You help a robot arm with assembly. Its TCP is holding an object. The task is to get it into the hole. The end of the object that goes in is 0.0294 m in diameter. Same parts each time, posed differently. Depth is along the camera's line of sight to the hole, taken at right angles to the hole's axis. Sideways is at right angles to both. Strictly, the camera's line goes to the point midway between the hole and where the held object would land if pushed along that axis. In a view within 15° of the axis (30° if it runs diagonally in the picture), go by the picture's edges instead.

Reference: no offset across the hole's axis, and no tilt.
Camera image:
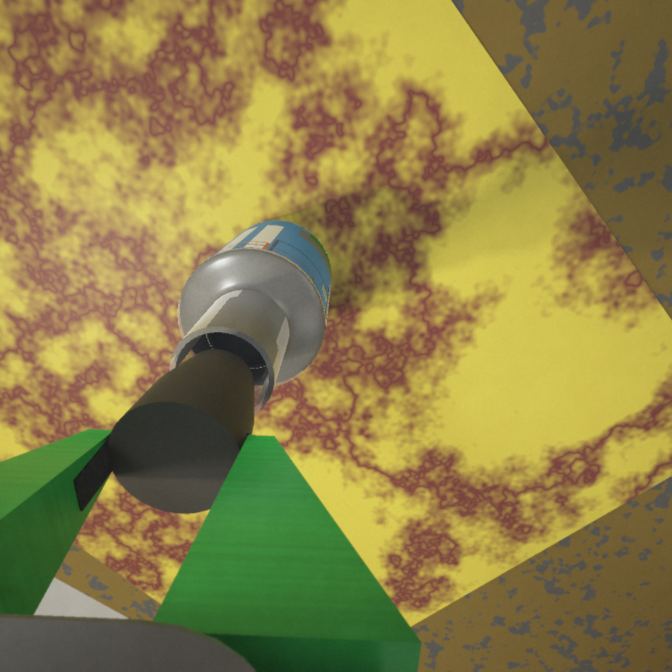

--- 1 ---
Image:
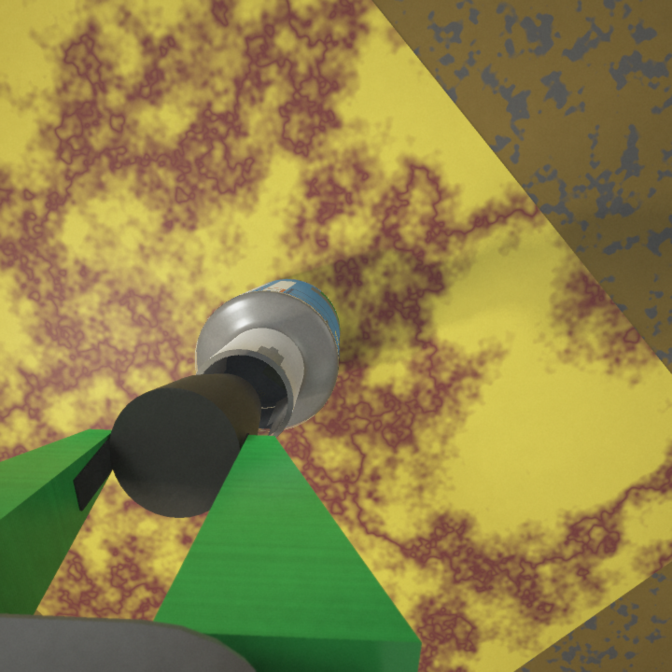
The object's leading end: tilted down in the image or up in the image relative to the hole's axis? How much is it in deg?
down, 4°

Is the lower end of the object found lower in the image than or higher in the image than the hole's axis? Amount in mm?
lower, 1.4 mm
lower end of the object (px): [226, 408]
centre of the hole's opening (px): [241, 400]

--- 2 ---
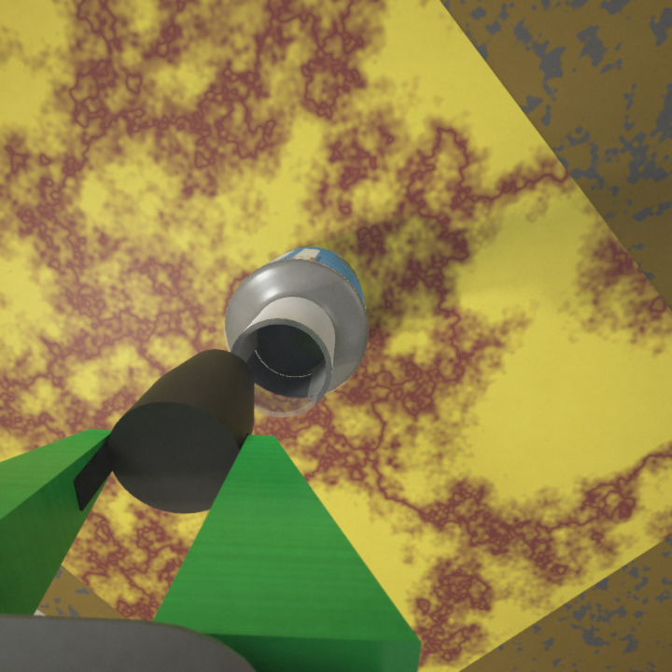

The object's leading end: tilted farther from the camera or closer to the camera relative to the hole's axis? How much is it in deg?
closer, 6°

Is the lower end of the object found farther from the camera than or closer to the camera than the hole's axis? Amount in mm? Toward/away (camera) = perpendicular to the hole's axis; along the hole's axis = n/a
farther, 11.3 mm
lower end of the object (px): [218, 381]
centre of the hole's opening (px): [280, 369]

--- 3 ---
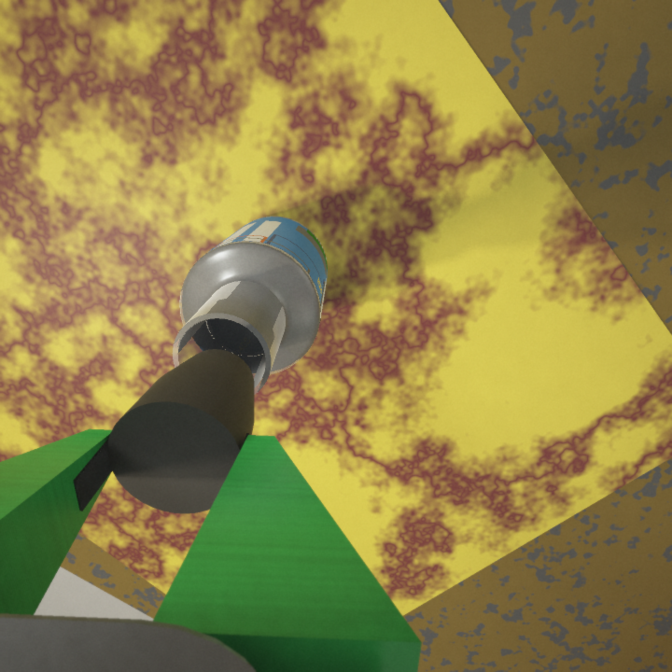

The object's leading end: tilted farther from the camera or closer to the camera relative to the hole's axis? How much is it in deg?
0°
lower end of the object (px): [218, 381]
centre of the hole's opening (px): [221, 359]
